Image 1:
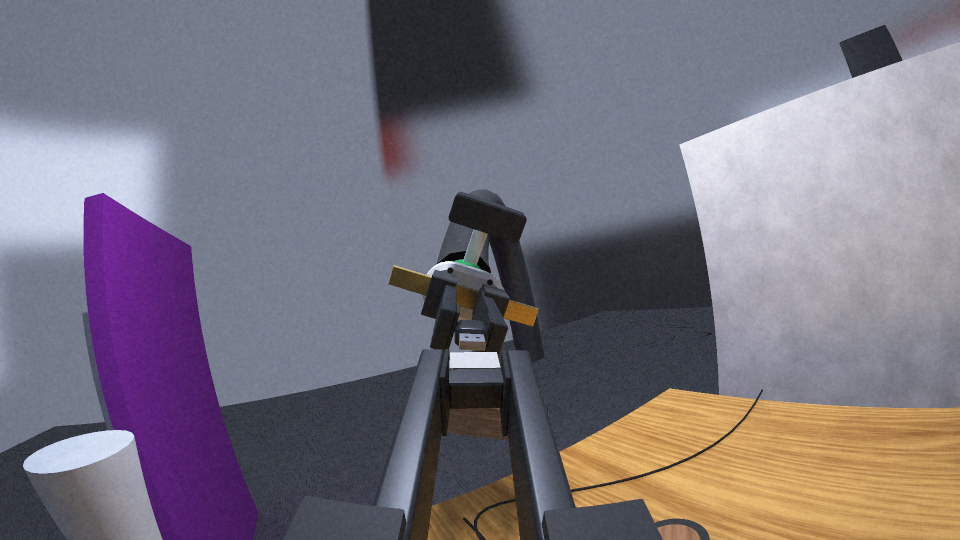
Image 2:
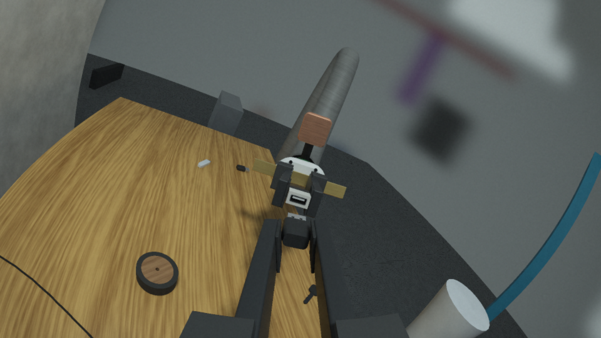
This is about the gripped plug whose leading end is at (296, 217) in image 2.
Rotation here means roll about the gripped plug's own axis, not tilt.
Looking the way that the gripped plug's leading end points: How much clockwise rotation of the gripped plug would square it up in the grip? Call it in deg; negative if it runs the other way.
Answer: -14
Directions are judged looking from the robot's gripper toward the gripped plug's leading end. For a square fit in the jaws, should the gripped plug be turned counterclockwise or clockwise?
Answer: Counterclockwise
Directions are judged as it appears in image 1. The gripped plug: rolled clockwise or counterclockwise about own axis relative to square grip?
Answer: Counterclockwise
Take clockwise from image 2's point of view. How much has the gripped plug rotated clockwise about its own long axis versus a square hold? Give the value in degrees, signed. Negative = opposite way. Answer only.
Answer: 14
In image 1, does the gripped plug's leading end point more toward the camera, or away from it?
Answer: Toward
